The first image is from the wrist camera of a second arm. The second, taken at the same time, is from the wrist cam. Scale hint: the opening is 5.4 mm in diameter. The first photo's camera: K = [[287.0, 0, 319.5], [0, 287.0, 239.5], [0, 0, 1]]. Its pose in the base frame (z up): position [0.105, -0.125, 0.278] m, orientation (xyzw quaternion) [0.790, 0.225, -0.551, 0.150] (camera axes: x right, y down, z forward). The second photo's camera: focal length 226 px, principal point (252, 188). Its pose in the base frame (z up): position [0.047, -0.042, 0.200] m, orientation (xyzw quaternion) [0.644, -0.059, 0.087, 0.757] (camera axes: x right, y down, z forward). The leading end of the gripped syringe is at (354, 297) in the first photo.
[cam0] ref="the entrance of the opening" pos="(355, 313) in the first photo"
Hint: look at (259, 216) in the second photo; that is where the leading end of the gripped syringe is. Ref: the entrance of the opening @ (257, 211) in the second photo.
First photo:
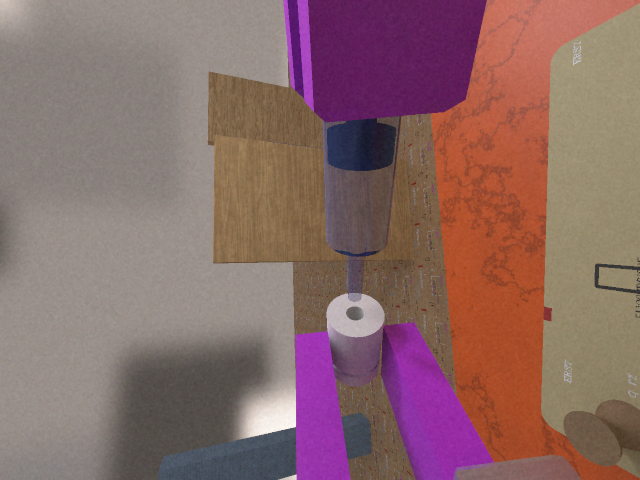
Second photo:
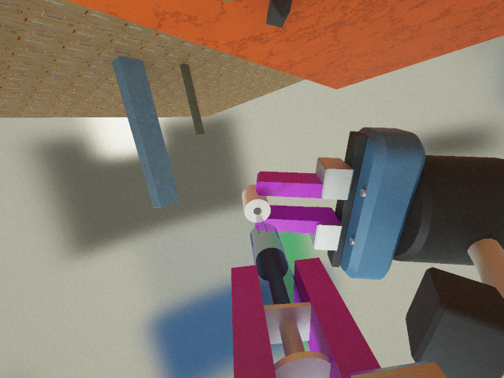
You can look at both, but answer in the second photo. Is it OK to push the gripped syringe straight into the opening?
Yes. It's lined up and straight, so push it straight in.
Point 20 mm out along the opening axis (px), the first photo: (356, 259)
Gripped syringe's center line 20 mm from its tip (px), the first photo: (356, 237)
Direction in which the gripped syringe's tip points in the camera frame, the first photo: [0.04, 0.83, 0.55]
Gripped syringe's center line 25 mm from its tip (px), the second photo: (265, 241)
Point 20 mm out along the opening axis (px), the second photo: (262, 228)
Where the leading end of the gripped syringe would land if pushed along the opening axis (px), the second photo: (257, 211)
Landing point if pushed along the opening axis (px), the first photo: (354, 313)
